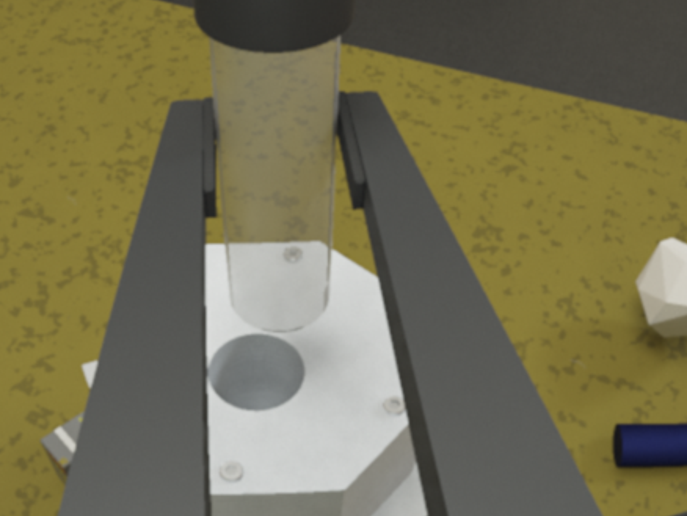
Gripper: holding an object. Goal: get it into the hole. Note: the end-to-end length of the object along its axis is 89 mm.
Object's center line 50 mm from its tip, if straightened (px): (276, 128)
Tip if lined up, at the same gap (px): (252, 306)
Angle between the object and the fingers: 90°
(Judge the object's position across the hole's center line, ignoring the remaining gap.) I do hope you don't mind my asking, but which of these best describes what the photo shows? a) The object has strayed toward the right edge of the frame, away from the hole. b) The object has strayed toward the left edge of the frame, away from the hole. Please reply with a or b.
a
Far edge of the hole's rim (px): (255, 333)
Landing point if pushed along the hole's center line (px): (281, 361)
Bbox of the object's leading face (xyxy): [234, 262, 324, 330]
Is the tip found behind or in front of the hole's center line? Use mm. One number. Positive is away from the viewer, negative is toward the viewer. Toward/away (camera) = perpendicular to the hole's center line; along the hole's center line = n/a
2.8
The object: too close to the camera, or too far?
Too far
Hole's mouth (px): (256, 371)
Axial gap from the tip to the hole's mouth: 27.1 mm
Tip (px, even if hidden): (279, 295)
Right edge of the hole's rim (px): (304, 369)
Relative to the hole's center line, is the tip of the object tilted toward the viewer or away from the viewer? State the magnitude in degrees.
0°
